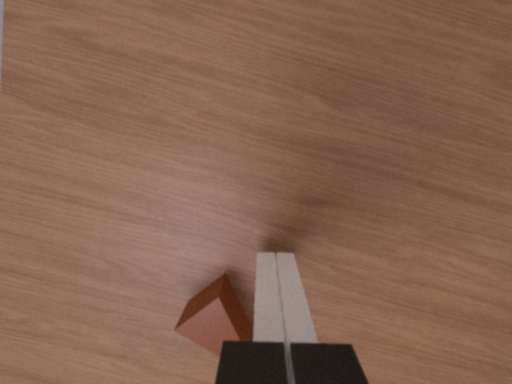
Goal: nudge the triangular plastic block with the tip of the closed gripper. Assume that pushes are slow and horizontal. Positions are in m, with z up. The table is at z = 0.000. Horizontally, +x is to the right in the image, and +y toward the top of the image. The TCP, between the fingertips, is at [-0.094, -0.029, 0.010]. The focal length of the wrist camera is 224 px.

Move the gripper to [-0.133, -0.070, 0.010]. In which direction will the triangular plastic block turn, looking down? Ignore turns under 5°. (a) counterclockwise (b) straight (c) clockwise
a

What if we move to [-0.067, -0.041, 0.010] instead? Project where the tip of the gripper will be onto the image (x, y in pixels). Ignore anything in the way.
[313, 275]
